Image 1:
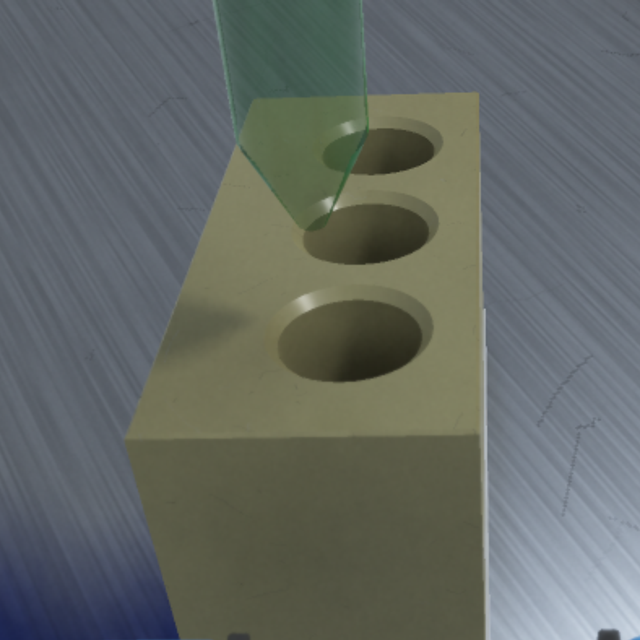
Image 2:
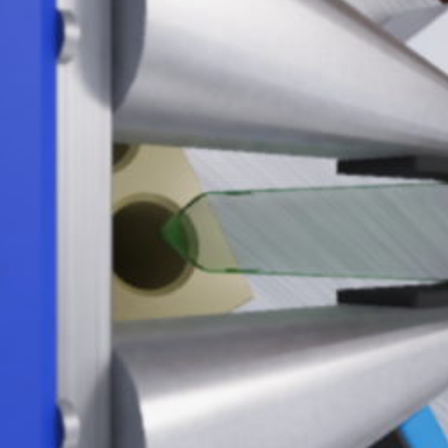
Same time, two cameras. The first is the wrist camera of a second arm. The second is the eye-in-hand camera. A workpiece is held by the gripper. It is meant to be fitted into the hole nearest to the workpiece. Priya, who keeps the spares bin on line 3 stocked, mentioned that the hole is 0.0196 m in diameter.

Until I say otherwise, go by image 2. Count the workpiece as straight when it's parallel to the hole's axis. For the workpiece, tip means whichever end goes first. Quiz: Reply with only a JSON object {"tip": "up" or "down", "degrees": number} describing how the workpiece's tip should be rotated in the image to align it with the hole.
{"tip": "down", "degrees": 11}

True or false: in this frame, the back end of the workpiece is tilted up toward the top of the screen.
False

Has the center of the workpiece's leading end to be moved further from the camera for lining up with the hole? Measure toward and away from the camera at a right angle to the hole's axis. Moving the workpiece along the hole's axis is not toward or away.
Yes

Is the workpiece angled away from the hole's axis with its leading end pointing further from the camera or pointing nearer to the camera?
Nearer

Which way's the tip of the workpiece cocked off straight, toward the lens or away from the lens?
Toward
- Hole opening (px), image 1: (348, 330)
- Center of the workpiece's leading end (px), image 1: (312, 220)
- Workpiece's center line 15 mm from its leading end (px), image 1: (301, 122)
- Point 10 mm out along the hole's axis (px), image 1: (341, 266)
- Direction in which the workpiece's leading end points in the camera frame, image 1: [0.00, 0.65, 0.76]
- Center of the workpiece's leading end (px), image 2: (170, 231)
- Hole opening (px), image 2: (150, 244)
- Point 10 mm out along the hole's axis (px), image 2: (172, 236)
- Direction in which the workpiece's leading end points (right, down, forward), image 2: [-0.78, 0.00, 0.63]
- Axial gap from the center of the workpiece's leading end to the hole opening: 16.0 mm
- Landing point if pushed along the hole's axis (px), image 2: (134, 244)
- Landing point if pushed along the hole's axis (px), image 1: (325, 324)
